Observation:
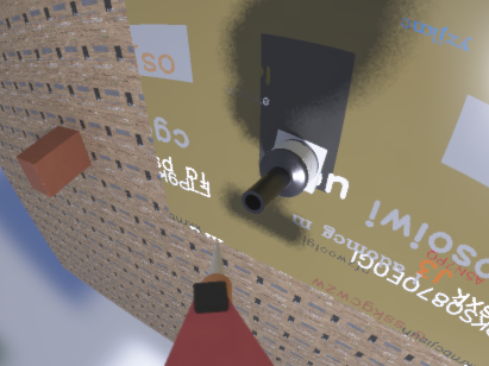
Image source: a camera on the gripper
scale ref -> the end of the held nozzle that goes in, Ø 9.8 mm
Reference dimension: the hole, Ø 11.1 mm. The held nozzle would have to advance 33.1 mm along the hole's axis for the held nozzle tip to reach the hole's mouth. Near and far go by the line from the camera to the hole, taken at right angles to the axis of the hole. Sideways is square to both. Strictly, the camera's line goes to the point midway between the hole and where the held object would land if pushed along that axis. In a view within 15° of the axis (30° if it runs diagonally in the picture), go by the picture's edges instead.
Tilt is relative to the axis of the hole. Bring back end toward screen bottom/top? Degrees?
Toward screen top, 19°
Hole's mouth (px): (252, 202)
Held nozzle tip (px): (217, 243)
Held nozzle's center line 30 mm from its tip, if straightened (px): (186, 275)
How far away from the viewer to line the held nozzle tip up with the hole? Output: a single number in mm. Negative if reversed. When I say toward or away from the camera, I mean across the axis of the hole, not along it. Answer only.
-12.4
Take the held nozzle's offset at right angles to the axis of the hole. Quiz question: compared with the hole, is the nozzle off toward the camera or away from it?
Away from it
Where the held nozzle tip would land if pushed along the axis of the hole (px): (245, 216)
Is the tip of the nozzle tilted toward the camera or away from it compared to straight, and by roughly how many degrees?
Away from the camera, 28°
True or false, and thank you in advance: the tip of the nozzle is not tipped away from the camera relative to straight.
False
